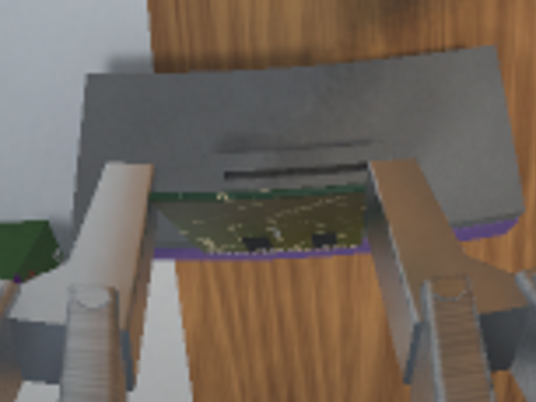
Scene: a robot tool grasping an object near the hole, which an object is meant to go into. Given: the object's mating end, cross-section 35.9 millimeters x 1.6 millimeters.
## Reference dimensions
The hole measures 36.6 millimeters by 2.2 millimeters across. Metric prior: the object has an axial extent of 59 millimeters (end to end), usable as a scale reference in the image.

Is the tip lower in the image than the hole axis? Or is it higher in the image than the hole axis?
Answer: Lower
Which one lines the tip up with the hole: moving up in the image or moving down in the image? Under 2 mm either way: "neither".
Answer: Up
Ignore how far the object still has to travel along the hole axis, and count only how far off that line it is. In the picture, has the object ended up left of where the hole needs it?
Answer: Yes
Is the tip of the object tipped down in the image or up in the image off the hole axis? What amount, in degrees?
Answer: 0°
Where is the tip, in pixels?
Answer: [282, 249]
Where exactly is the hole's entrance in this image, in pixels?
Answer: [296, 171]
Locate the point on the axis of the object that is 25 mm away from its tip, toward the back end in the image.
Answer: [273, 230]
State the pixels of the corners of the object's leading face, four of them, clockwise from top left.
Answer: [204, 248], [361, 240], [361, 246], [204, 254]
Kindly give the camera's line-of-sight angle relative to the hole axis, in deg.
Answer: 16
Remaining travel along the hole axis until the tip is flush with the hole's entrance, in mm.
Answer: Unclear at this size: roughly 4 to 25 mm. A closer look would help.
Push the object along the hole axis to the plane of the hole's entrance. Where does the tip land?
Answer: [285, 254]
